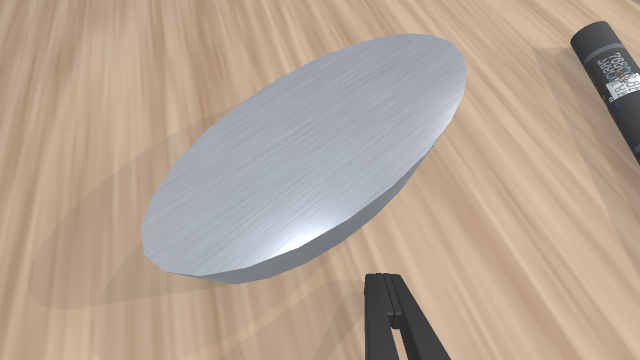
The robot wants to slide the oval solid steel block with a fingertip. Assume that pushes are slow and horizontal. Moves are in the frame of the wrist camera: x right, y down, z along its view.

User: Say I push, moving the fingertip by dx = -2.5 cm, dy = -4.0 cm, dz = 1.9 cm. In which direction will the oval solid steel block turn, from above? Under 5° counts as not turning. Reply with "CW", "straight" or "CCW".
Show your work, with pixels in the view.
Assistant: The push goes from [381, 279] to [314, 172].
In the view, it goes mostly up.
The center of mass is at [328, 150]. Projected to the push's height, it's at [327, 164].
The push's line passes left of the center of mass.
Pushing up, left of the center of mass, turns it clockwise.
Answer: CW
